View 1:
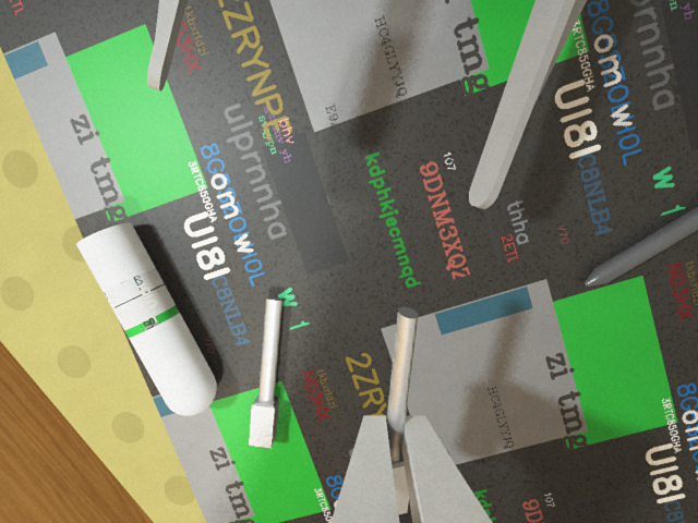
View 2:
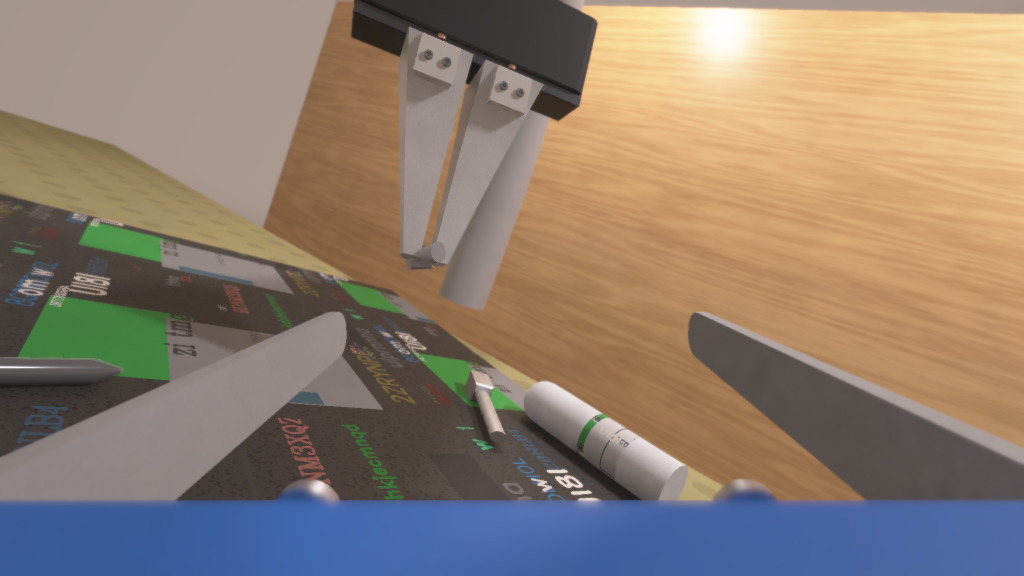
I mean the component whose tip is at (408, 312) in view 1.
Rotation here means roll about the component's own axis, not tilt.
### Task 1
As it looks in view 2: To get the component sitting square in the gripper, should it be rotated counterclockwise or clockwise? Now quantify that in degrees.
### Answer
Clockwise, 17°

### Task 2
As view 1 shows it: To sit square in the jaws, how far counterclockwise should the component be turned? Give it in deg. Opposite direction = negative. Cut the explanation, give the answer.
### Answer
-17

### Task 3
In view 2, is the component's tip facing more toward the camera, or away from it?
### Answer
Toward
